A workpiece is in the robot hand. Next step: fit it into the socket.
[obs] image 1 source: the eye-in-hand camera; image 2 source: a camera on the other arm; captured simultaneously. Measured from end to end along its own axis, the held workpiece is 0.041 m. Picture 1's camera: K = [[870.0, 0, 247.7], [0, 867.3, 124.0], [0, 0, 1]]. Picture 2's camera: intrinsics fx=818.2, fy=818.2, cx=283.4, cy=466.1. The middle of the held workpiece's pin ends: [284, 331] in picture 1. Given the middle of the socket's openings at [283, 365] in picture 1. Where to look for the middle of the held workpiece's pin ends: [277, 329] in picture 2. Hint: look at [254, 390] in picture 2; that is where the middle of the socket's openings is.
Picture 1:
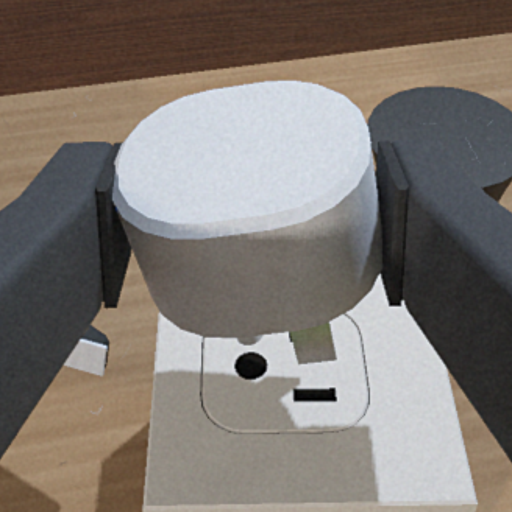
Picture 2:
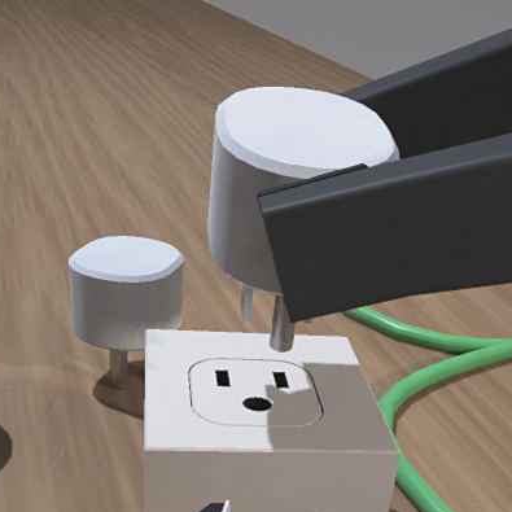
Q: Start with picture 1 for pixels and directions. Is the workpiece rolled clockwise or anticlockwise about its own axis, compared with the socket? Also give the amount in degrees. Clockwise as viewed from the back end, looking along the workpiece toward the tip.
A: 1° clockwise

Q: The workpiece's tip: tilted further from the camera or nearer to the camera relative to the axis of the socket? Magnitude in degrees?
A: 1° further

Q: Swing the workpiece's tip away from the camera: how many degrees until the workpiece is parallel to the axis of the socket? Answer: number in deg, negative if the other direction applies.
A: -1
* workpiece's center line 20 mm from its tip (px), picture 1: [263, 251]
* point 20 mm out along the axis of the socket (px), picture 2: [262, 301]
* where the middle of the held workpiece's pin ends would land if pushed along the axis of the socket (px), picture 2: [271, 391]
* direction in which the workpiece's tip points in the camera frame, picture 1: [0.18, 0.76, 0.62]

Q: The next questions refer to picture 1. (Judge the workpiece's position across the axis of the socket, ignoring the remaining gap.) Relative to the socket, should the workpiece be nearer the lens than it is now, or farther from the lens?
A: Farther

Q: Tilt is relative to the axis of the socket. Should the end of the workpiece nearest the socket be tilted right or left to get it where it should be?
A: left

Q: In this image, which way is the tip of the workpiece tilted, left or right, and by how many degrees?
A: Right, 10 degrees
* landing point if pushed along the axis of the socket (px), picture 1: [283, 382]
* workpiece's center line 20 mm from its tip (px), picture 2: [290, 240]

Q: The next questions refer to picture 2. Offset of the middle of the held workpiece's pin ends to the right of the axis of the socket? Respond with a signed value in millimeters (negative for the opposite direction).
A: 3.5

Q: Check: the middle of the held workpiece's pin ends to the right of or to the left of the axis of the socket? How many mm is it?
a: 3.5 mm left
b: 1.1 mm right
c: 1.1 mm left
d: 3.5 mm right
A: d
